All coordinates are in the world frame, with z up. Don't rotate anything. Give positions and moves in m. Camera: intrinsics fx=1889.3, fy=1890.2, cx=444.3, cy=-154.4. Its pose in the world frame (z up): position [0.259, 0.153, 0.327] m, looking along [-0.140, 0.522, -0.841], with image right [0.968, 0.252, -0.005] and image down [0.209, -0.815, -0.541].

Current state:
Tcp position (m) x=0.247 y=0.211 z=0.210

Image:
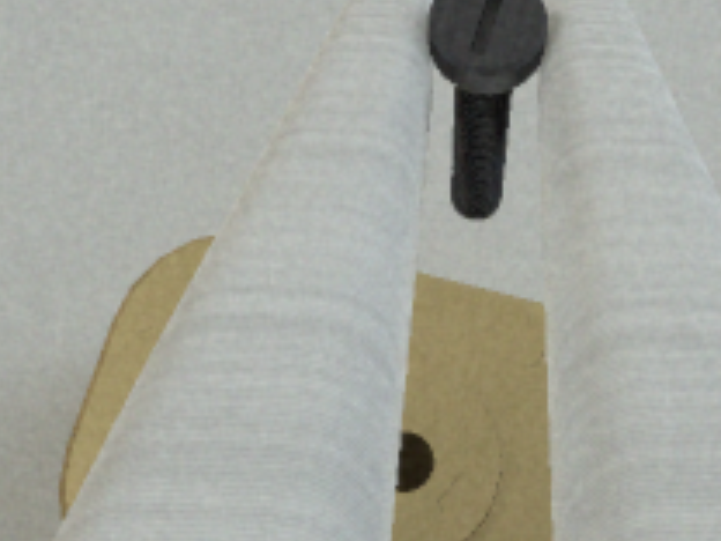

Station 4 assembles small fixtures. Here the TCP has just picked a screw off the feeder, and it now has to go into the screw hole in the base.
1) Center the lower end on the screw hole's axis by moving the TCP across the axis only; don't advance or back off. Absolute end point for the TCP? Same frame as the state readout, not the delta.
x=0.243 y=0.201 z=0.210
